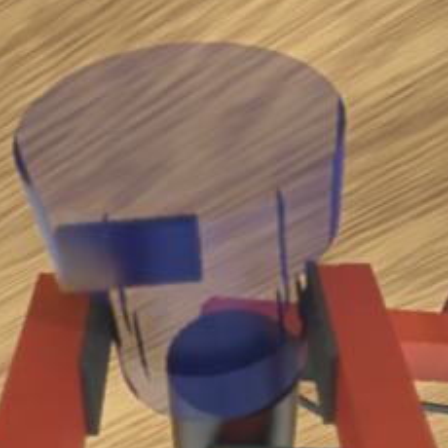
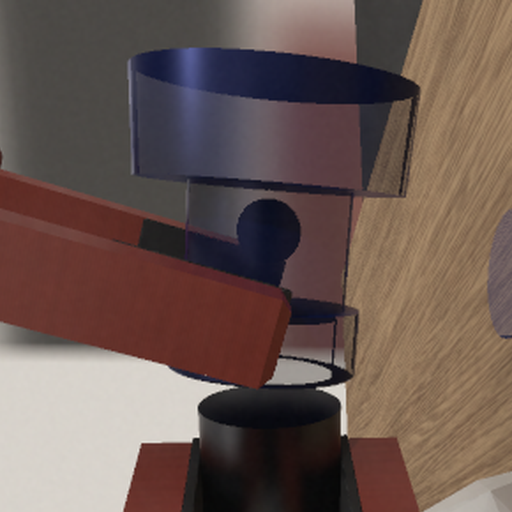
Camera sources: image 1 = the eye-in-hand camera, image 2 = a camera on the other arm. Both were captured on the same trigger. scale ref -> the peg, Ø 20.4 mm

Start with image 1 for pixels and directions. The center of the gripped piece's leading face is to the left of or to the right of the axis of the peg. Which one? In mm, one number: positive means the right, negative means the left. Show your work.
Leading end at (213, 348), peg at (234, 360)
Gap along the axis ≈ 4.4 mm
Pushed straight on, it lands at (214, 367)
Its miss has a component of 20.1 px to the left
Scale that way ≈ 6.73 px/mm
Offset = 20.1 / 6.73 = 3.0 mm
=> -3.0

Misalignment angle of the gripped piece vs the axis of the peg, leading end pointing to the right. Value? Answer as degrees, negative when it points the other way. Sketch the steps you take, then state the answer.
Leading end at (213, 348)
30 mm back along its center line: (189, 181)
If it were straight, that would be at (209, 192)
The difference has a component of 20.3 px to the left
At about 8.31 px/mm, that's 20.3 / 8.31 = 2.4 mm
Its back end leans asin(2.4 / 30) = 5° that way, so its leading end points to the right
=> 5

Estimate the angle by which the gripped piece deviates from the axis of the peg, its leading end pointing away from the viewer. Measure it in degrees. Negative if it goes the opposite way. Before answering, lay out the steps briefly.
Leading end at (213, 348)
30 mm back along its center line: (189, 181)
If it were straight, that would be at (209, 192)
The difference has a component of 12.1 px away from the viewer
At about 5.43 px/mm, that's 12.1 / 5.43 = 2.2 mm
Its back end leans asin(2.2 / 30) = 4° that way, so its leading end points toward the viewer
=> -4

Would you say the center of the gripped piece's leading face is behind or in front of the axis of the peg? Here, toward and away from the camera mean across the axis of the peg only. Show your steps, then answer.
Image 1: leading end at (213, 348), peg at (234, 360)
Image 2: leading end at (261, 369), peg at (270, 404)
Let g be the gap along the axis, d the offset away from image 1's camera, and s the offset to the right in image 1
s ≈ -3.0 mm
In image 1 it looks 1.7 mm out along the axis: 0.61 g + 0.79 d + 0.01 s = 1.7
In image 2 it looks 5.2 mm out along the axis: 0.95 g - 0.01 d - 0.31 s = 5.2
Solving: g = 4.5 mm, d = -1.3 mm
=> In front

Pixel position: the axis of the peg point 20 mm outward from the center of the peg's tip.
(234, 267)

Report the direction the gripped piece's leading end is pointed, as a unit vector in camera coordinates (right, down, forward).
[0.04, 0.75, 0.66]

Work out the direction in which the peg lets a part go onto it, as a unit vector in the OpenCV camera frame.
[-0.05, 0.70, 0.71]

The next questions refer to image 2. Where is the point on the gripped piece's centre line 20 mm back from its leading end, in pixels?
(269, 226)

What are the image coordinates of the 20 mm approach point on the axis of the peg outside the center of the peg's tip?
(266, 263)

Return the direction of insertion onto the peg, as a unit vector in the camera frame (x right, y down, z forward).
[-0.01, 0.94, 0.33]

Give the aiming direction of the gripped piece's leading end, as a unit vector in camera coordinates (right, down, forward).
[-0.08, 0.96, 0.25]

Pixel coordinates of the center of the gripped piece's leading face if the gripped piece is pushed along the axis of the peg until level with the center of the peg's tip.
(262, 398)
